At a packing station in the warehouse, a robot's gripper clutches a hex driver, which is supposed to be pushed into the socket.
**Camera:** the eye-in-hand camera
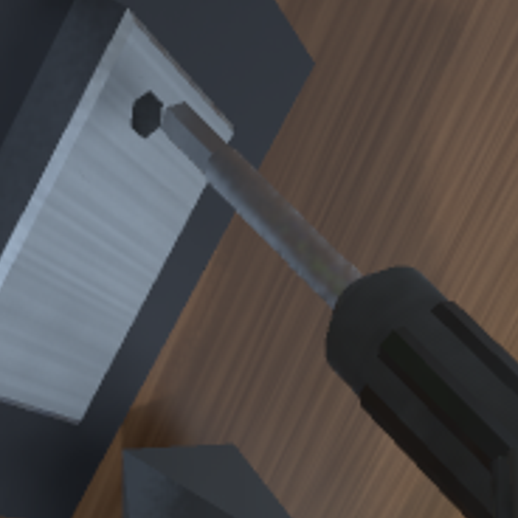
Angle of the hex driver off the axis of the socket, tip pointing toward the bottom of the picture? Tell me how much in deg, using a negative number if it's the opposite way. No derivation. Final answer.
-12

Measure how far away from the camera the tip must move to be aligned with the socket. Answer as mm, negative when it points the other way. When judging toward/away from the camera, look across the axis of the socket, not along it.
0.3

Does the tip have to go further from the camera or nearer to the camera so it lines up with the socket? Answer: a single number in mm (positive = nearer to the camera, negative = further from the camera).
-0.3

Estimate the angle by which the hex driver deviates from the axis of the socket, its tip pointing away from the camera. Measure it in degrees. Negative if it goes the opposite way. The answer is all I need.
12

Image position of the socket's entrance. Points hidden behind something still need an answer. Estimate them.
(147, 115)

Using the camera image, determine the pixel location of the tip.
(177, 120)

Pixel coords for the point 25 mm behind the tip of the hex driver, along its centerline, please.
(298, 243)

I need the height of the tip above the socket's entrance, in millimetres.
4.3

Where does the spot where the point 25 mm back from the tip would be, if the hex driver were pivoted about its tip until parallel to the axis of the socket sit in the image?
(345, 215)

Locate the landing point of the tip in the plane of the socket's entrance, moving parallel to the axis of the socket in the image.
(149, 104)

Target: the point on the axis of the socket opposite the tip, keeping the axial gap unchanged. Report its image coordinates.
(174, 130)
